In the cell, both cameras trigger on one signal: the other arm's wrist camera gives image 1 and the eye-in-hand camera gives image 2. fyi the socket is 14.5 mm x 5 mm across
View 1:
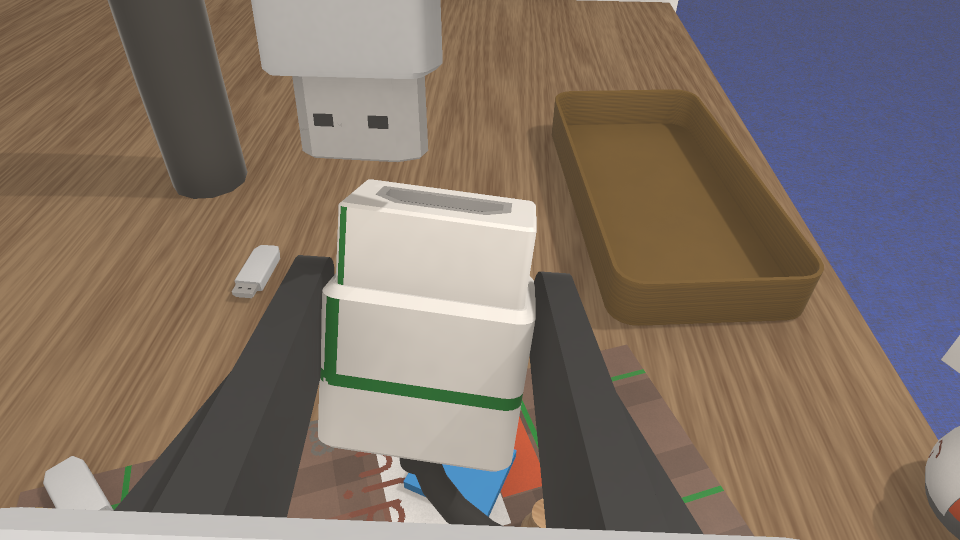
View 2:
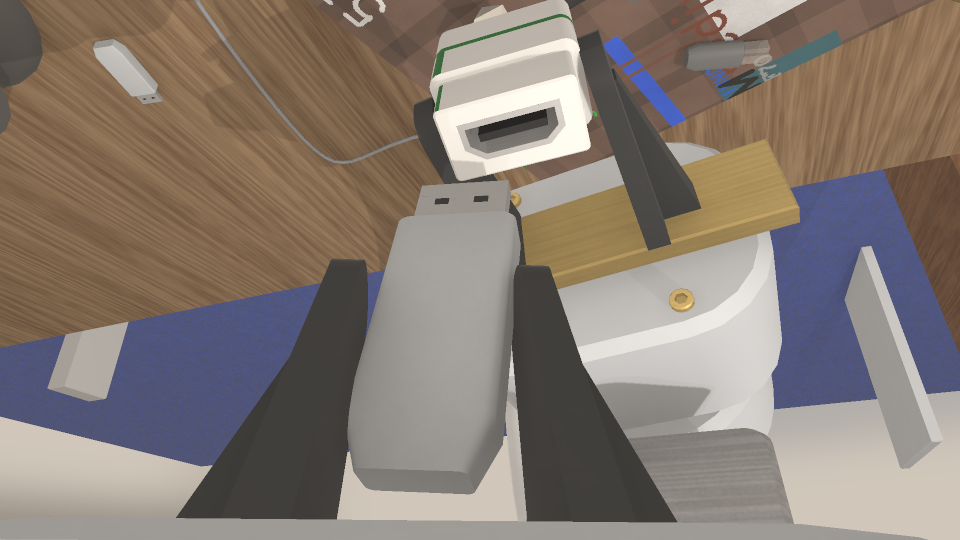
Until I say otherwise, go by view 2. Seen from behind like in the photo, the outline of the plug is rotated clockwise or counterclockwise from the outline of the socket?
clockwise

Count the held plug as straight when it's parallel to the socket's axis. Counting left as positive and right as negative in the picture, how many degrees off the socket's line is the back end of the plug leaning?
4.6°

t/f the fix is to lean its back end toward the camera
true

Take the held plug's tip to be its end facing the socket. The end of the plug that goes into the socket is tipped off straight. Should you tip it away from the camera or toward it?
away

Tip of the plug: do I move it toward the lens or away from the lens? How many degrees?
Away from the lens, 8.1°

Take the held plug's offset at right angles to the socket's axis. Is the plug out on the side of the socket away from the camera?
Yes

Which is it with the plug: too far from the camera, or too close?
Too far from the camera, 8.0 mm.

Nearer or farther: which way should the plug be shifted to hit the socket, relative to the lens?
Nearer

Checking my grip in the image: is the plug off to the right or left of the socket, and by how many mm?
Left, 7.0 mm
